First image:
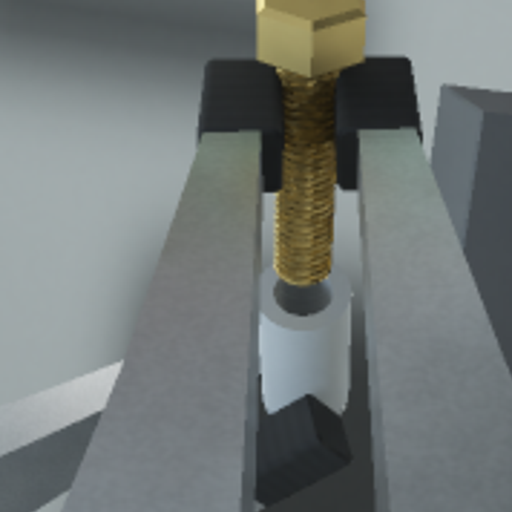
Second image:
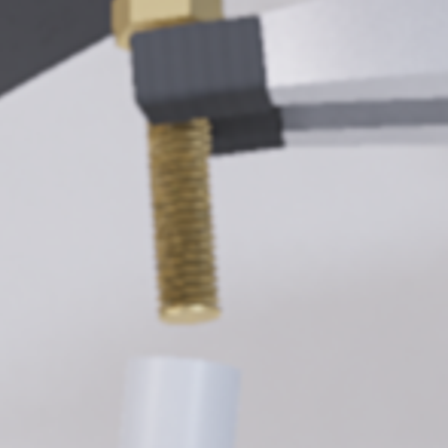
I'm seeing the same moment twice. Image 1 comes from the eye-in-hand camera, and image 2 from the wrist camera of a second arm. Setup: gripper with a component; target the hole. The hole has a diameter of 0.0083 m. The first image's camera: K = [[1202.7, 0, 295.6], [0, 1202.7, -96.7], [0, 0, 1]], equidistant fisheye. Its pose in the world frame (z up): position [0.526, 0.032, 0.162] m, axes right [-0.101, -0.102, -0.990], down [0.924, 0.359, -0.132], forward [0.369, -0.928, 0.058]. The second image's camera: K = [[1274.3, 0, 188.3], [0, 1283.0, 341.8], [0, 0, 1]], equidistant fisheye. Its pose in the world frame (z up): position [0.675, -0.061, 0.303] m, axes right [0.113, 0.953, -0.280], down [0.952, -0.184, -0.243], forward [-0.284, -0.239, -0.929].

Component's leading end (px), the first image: (303, 267)
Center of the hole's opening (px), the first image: (303, 291)
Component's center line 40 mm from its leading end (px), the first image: (310, 15)
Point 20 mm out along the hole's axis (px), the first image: (301, 199)
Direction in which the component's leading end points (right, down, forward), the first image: [-0.02, 0.90, 0.43]
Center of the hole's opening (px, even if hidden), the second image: (185, 365)
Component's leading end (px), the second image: (189, 318)
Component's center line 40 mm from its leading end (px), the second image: (168, 10)
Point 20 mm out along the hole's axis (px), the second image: (201, 200)
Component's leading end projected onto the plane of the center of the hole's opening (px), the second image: (185, 365)
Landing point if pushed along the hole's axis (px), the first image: (303, 291)

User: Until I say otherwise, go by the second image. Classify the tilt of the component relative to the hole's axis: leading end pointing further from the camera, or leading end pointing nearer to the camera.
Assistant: Nearer

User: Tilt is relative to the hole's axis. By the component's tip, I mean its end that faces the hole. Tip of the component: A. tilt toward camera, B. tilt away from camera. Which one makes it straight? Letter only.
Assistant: B

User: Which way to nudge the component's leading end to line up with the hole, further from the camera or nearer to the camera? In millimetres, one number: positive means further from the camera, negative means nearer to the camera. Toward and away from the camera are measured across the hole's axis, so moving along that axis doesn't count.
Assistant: 0.0

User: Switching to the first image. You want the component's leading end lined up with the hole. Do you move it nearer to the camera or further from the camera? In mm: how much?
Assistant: 0.0 mm
